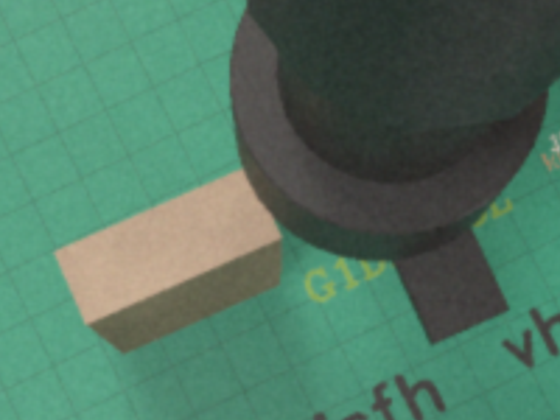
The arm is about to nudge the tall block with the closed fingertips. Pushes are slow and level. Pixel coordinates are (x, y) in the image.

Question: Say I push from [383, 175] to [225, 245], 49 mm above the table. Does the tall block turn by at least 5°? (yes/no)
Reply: no

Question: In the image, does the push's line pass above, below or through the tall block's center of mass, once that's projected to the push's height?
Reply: Through it

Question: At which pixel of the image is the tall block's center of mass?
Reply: [179, 270]

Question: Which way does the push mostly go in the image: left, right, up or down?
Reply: left
